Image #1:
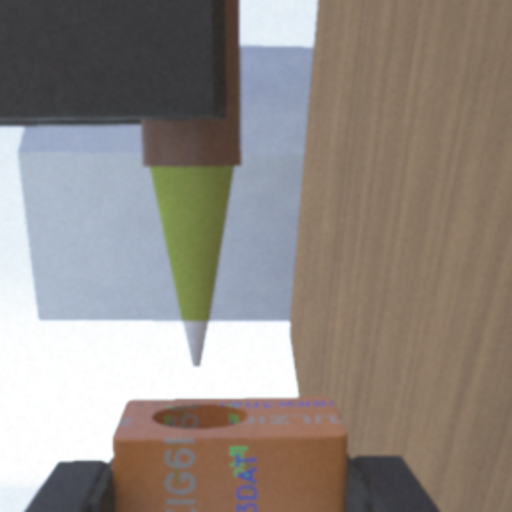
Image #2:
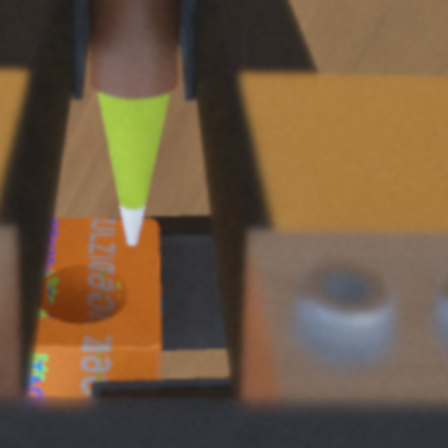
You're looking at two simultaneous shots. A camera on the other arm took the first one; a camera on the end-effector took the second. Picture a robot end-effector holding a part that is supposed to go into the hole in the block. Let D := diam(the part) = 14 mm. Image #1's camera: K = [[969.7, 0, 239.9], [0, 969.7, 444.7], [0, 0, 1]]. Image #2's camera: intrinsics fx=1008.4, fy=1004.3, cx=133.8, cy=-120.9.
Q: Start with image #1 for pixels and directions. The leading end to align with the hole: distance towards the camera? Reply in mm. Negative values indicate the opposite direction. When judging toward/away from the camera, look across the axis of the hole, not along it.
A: -8.2
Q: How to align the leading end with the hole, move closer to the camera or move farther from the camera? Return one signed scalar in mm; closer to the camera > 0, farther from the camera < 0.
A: -8.2
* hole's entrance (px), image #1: (200, 416)
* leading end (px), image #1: (196, 367)
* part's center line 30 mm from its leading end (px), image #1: (191, 158)
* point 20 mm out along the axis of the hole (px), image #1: (197, 291)
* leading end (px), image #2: (132, 242)
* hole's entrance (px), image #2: (82, 293)
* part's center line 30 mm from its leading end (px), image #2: (134, 73)
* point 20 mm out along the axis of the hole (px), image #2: (82, 185)
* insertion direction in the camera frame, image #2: [-0.01, 0.97, 0.24]
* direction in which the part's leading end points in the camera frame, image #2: [-0.01, 0.97, 0.24]
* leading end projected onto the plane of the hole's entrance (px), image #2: (131, 294)
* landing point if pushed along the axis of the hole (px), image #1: (198, 429)
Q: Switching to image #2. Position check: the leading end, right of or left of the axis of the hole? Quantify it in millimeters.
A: right, 8.2 mm
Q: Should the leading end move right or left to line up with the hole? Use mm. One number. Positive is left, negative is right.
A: 8.2
